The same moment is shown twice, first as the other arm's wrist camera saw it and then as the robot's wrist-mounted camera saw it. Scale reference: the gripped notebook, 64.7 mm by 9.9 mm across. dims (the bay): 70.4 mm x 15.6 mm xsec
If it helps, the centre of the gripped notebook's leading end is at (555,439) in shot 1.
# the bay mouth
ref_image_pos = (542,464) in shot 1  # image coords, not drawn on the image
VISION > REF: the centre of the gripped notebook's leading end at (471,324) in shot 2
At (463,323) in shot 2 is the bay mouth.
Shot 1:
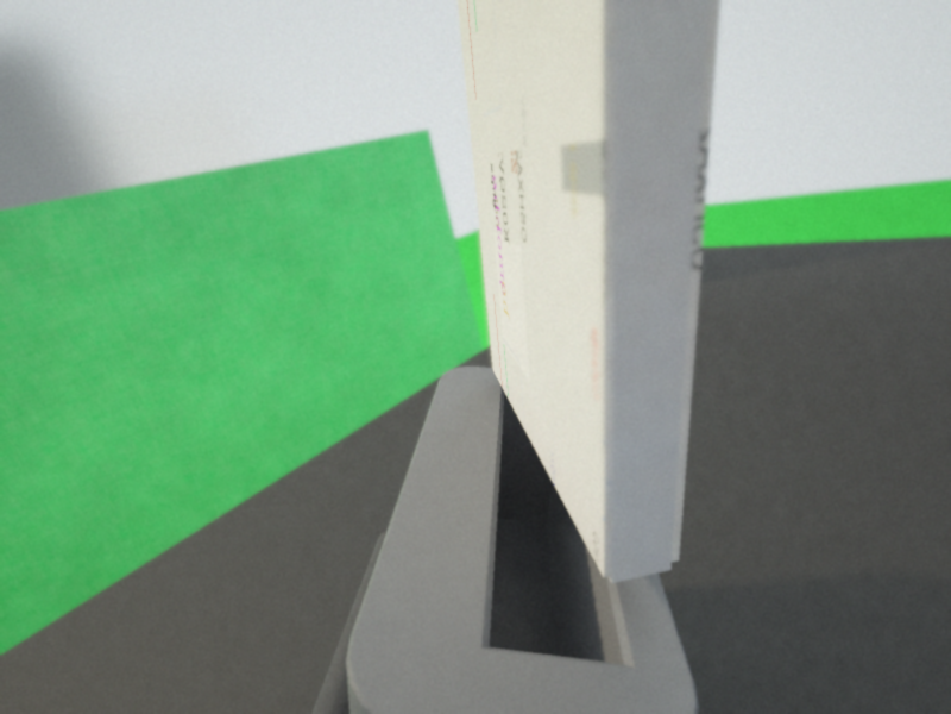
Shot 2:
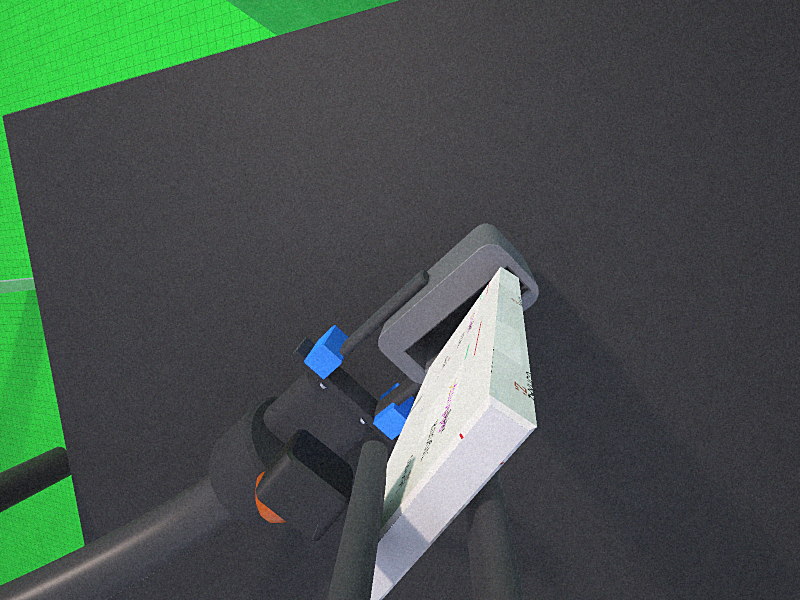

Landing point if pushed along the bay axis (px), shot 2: (471,321)
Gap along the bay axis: 3 mm
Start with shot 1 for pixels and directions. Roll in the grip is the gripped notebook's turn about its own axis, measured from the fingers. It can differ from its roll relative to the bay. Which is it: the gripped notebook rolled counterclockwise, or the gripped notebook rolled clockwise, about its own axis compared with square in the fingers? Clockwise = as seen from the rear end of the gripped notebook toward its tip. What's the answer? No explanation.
Clockwise
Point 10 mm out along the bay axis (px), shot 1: (549,417)
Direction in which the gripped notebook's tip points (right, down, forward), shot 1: [0.11, 0.92, 0.37]
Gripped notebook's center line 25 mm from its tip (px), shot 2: (467,342)
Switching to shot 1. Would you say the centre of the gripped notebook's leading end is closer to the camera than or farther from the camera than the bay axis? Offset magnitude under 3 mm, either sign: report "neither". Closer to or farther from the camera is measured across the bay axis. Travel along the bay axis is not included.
Farther
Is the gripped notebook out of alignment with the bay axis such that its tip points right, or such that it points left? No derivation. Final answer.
Right
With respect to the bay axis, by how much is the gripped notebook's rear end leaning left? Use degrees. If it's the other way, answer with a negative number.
9
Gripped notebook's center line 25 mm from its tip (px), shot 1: (549,312)
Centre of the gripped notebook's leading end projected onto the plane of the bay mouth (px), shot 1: (553,454)
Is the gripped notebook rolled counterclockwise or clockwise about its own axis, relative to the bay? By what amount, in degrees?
15° counterclockwise
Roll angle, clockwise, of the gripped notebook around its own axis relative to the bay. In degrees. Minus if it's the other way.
-15
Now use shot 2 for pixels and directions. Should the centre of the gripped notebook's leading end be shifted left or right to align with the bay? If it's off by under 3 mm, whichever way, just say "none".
Left
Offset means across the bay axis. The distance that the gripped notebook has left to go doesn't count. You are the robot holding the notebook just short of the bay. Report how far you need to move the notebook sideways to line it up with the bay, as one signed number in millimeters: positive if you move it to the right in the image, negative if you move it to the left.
-4 mm
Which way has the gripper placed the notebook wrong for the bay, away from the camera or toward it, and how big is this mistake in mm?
Toward the camera, 1 mm.
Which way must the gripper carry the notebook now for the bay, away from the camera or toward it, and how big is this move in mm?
Away from the camera, 1 mm.
